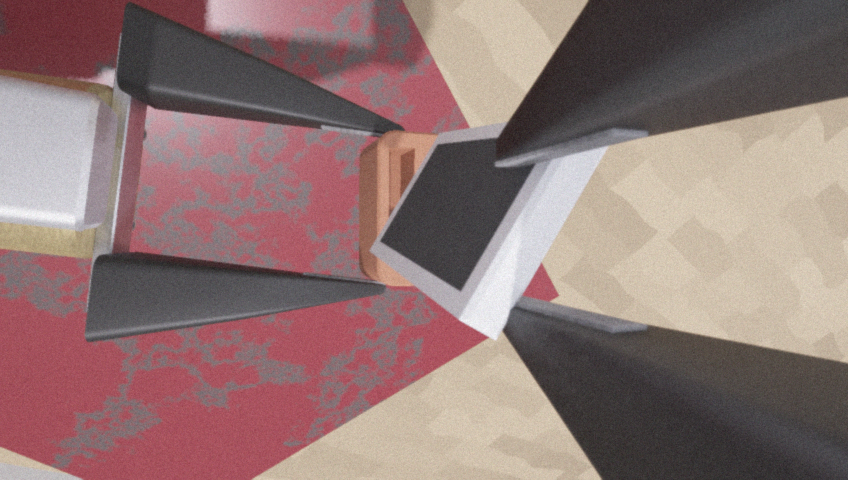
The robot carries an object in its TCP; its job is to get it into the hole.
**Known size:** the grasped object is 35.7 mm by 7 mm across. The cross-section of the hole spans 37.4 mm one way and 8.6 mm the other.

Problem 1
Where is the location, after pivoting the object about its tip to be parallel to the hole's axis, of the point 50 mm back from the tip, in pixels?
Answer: (500, 181)

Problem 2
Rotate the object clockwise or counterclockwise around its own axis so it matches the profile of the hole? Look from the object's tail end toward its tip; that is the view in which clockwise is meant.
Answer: Counterclockwise

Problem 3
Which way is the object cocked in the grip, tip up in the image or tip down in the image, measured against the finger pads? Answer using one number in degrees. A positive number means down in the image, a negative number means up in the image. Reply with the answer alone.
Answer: -7

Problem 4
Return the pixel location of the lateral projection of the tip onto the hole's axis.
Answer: (434, 199)

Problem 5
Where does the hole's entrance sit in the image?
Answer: (401, 205)

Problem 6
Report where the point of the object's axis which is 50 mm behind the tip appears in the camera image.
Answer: (495, 216)

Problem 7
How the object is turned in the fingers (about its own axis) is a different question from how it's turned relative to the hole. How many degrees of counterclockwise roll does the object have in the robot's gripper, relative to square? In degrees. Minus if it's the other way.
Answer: -30

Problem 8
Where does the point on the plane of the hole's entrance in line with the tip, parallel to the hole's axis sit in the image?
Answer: (385, 204)

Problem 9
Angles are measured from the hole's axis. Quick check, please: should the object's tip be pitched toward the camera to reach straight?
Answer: Yes

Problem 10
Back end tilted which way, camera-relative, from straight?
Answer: Toward the camera.

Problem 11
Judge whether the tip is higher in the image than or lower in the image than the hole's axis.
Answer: Higher

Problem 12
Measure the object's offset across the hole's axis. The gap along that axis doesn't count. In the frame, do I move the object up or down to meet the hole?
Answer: down

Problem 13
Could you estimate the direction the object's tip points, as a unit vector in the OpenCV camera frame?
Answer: [-0.30, -0.14, 0.94]

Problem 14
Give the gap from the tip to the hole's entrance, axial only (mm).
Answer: 31.5 mm

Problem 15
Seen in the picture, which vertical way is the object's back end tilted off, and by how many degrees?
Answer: Down, 7°

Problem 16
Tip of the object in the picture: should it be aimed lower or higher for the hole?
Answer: lower

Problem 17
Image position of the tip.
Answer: (414, 198)

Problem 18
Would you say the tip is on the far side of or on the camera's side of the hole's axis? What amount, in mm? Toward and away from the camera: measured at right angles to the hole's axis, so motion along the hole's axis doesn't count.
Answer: Camera's side, 5.4 mm

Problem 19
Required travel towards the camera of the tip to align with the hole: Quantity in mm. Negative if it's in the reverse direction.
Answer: -5.4

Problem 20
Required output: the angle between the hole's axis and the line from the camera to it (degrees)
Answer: 16°
